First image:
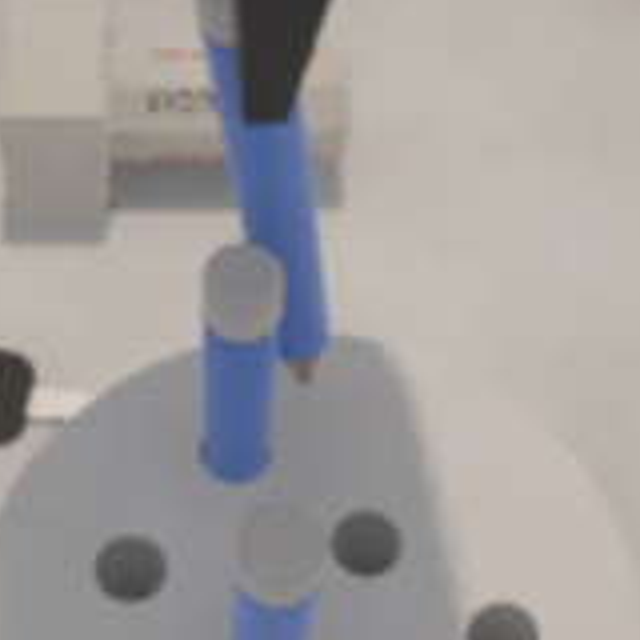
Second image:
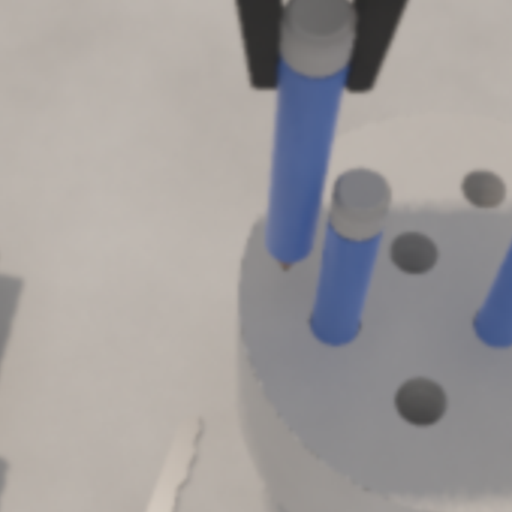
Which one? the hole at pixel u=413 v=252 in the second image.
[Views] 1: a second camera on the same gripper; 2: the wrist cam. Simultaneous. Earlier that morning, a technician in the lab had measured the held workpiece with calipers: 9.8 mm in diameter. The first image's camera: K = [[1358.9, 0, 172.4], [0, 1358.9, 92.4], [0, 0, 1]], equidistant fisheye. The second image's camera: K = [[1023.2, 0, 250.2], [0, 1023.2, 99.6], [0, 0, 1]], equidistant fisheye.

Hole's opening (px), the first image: (366, 543)
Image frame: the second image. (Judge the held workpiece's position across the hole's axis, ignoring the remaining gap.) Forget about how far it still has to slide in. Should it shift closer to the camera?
No
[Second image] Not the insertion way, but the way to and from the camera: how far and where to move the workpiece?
10.4 mm farther from the camera
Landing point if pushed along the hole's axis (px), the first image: (305, 383)
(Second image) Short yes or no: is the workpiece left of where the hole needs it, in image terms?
Yes
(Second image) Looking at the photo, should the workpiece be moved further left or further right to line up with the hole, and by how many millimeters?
Further right, 26.1 mm
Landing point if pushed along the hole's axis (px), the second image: (285, 269)
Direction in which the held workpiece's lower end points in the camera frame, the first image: [0.15, 0.63, 0.76]
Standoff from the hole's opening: 0.0002 m
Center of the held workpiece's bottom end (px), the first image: (305, 382)
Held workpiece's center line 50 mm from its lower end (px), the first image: (275, 201)
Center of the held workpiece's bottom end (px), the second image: (285, 269)
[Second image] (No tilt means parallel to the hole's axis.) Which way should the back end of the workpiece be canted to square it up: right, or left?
It should be canted left.
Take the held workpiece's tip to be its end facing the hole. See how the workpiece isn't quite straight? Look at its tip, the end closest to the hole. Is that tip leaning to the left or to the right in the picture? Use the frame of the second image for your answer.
Left
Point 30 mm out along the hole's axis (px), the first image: (391, 458)
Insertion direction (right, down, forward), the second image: [-0.02, 0.62, 0.79]
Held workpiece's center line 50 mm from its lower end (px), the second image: (300, 162)
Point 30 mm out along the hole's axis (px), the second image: (437, 175)
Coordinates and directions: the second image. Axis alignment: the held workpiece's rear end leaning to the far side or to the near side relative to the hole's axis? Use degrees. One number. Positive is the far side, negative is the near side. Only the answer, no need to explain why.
-8
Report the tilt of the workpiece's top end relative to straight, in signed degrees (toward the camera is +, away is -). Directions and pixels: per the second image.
+8°
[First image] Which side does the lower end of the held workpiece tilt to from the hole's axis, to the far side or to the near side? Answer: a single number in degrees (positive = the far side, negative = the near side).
+3
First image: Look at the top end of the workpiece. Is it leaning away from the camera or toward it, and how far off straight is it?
Toward the camera, 3 degrees
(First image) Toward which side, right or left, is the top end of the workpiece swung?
left
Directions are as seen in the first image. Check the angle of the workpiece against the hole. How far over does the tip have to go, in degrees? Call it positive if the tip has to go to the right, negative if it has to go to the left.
-7°
